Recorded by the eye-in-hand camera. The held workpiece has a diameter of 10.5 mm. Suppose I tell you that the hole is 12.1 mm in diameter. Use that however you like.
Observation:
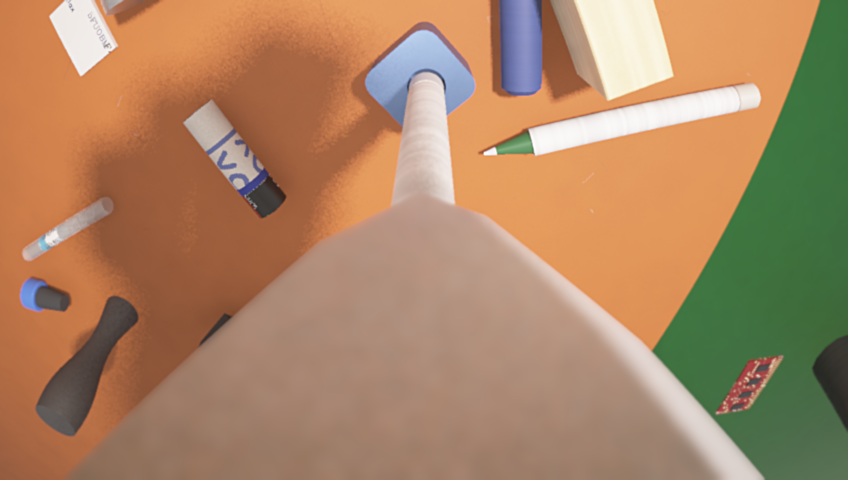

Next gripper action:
It's lined up and straight, so slide it straight in.
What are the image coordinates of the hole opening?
[426, 87]
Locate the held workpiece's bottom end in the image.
[426, 87]
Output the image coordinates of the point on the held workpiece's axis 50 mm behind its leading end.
[424, 150]
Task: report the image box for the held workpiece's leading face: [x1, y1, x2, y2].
[412, 74, 440, 100]
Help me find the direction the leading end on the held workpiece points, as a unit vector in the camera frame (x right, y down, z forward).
[0.01, -0.56, 0.83]
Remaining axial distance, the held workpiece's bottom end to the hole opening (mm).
2.5 mm
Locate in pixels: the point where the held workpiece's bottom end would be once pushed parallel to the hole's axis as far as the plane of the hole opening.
[426, 85]
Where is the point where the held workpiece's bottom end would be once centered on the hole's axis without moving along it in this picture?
[426, 89]
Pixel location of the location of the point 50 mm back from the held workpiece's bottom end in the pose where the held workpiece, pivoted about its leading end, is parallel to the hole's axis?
[424, 150]
